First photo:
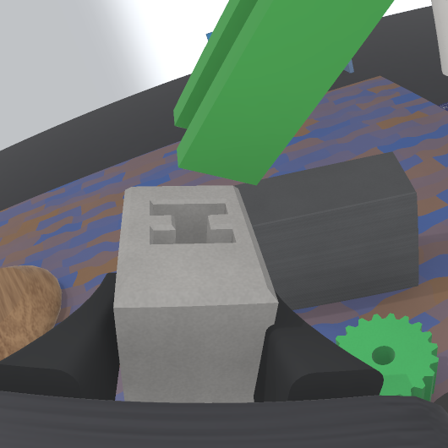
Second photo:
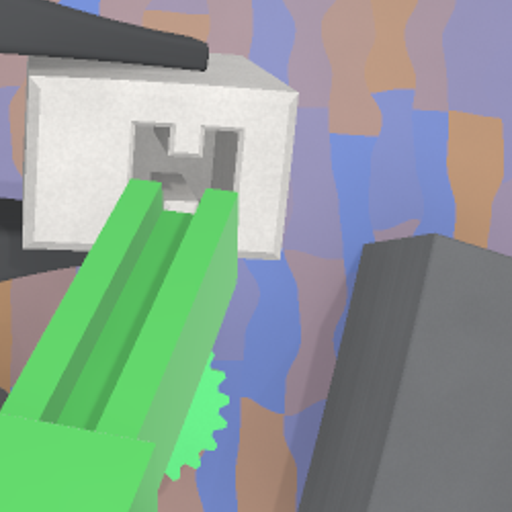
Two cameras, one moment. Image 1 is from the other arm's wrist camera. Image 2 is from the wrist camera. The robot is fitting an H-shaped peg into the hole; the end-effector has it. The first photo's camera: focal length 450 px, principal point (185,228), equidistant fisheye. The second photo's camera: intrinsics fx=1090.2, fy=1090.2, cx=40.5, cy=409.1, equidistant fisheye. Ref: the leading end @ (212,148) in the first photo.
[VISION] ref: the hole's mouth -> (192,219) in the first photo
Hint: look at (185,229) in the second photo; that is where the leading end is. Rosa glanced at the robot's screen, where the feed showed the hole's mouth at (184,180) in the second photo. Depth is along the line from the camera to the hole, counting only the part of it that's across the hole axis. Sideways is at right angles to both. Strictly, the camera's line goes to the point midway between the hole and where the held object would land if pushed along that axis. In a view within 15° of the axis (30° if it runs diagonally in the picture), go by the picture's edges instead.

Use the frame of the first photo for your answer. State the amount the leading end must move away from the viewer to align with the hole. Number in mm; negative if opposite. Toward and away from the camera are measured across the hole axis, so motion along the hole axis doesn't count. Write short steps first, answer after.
The first photo: leading end at (212,148), hole at (192,219)
The second photo: leading end at (185,229), hole at (184,180)
Let g be the gap along the axis, d the offset away from the first photo's camera, and s the offset to the right in the first photo
s ≈ 4.2 mm
In the first photo it looks 16.3 mm out along the axis: 0.86 g + 0.52 d - 0.01 s = 16.3
In the second photo it looks -4.0 mm across the axis (right is positive): 0.75 d - 0.66 s = -4.0
Solving: g = 20.0 mm, d = -1.6 mm
=> 1.6
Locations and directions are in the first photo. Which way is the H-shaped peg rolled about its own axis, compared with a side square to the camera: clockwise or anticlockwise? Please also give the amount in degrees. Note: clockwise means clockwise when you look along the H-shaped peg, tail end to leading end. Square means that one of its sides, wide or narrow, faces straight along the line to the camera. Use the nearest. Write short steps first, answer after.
Across its leading end, its midline runs from (177,139) to (246,156)
Square to the camera, that would run from (180,128) to (245,168)
So it's rolled about 27° anticlockwise
=> 27 degrees anticlockwise
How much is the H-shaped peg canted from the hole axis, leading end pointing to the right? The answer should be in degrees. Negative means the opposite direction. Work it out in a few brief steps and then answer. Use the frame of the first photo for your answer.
Leading end at (212,148)
30 mm back along its center line: (278,42)
If it were straight, that would be at (218,14)
The difference has a component of 56.7 px to the right
At about 5.09 px/mm, that's 56.7 / 5.09 = 11.1 mm
Its tail end leans asin(11.1 / 30) = 22° that way, so its leading end points to the left
=> -22
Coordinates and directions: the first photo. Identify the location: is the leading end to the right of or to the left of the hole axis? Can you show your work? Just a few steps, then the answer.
Leading end at (212,148), hole at (192,219)
Gap along the axis ≈ 20.1 mm
Pushed straight in, it lands at (208,223)
Its miss has a component of 16.7 px to the right
Scale that way ≈ 4.01 px/mm
Offset = 16.7 / 4.01 = 4.2 mm
=> Right
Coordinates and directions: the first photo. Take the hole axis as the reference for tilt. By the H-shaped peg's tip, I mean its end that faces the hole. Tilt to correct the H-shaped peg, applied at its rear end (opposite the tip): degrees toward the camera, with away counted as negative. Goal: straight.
-19°
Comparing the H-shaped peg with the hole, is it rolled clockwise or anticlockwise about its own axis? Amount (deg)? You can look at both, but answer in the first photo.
5 degrees anticlockwise
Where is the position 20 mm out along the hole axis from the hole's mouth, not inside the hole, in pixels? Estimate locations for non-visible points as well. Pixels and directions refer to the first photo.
(194,145)
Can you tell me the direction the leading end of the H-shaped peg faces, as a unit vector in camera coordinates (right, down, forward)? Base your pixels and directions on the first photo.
[-0.37, 0.56, 0.74]
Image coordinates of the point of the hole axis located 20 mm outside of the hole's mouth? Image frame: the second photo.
(200,207)
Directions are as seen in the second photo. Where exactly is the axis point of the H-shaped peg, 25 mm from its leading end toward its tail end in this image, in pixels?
(145,317)
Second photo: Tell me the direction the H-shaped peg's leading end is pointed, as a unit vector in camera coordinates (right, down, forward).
[0.35, -0.67, 0.66]
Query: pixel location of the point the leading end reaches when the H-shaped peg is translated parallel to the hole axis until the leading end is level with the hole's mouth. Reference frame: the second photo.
(170,199)
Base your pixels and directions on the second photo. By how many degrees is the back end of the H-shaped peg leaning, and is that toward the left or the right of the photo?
28°, toward the left.
